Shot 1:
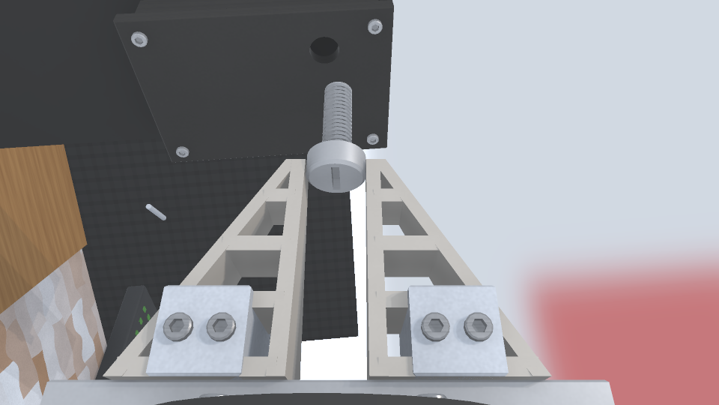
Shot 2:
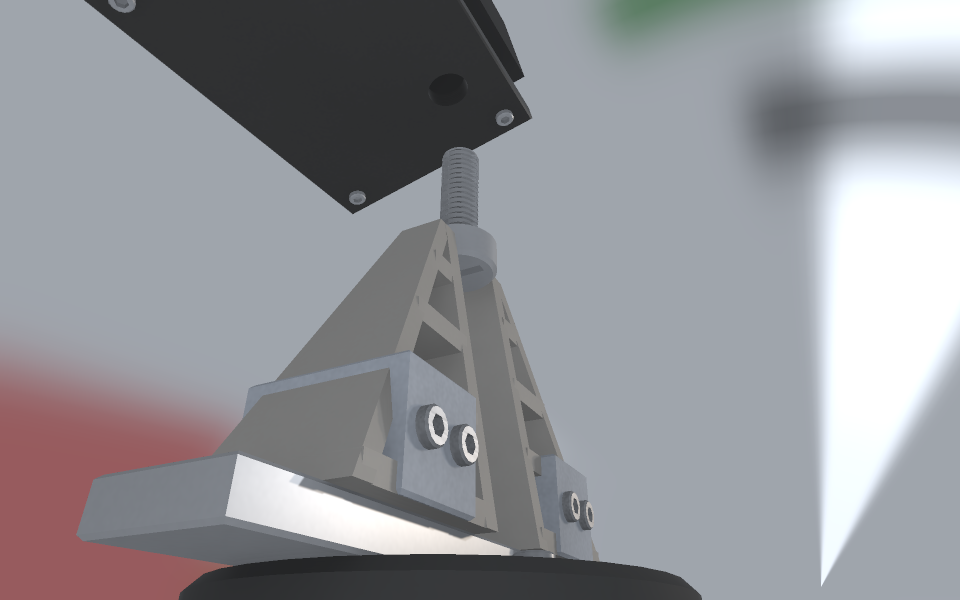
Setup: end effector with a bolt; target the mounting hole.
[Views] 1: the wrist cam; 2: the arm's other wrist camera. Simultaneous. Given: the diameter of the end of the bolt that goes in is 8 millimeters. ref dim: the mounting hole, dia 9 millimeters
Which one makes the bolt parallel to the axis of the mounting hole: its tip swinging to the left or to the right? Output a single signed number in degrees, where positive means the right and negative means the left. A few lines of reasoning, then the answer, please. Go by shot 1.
Tip at (338, 90)
20 mm back along its center line: (336, 148)
If it were straight, that would be at (343, 137)
The difference has a component of 7.4 px to the left
At about 3.86 px/mm, that's 7.4 / 3.86 = 1.9 mm
Its tail end leans asin(1.9 / 20) = 5° that way, so its tip points to the right
Final answer: -5
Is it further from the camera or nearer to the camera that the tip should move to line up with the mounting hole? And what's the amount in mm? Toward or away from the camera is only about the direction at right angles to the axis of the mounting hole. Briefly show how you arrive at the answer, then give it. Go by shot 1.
Shot 1: tip at (338, 90), mounting hole at (324, 50)
Shot 2: tip at (460, 158), mounting hole at (448, 90)
Let g be the gap along the axis, d the offset away from shot 1's camera, and s the offset to the right in shot 1
s ≈ 2.9 mm
In shot 1 it looks 11.1 mm out along the axis: 0.52 g + 0.86 d - 0.02 s = 11.1
In shot 2 it looks -1.4 mm across the axis (right is positive): -0.95 d + 0.32 s = -1.4
Solving: g = 17.4 mm, d = 2.5 mm
Final answer: Nearer, 2.5 mm
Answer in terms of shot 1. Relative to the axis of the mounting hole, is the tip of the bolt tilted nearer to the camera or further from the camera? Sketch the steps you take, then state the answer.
If it were straight, the bolt would be seen about 36° from end-on
It's seen about 47° from end-on
Its tail end leans 47 - 36 = 11° further from the camera, so its tip points nearer to the camera
Final answer: Nearer
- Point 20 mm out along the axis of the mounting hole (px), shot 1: (327, 89)
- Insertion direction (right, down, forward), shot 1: [-0.09, -0.74, 0.66]
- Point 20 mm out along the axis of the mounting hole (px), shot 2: (466, 154)
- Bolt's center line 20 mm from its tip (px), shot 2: (458, 233)
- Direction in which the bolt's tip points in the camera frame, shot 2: [0.00, -0.86, 0.51]
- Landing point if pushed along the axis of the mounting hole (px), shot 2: (445, 103)
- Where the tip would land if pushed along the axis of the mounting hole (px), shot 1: (334, 57)
